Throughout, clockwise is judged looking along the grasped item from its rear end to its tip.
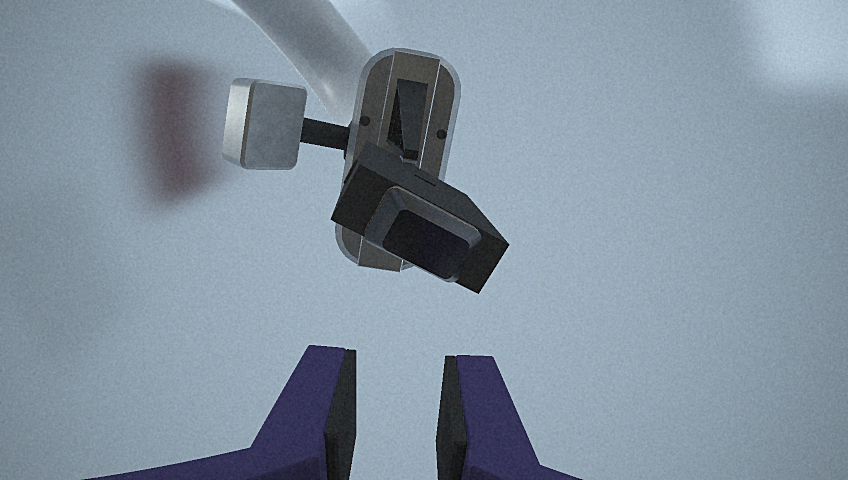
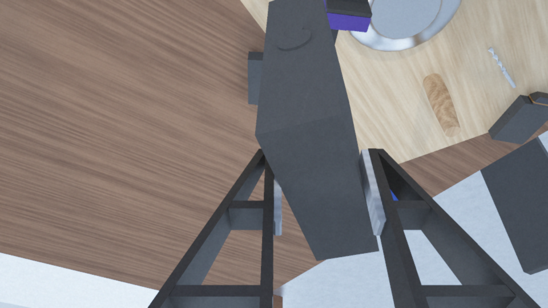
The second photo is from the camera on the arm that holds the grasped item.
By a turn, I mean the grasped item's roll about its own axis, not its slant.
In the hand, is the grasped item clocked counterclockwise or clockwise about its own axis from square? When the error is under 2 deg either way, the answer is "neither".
Counterclockwise
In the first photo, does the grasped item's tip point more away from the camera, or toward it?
Toward
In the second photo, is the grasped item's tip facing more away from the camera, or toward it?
Away
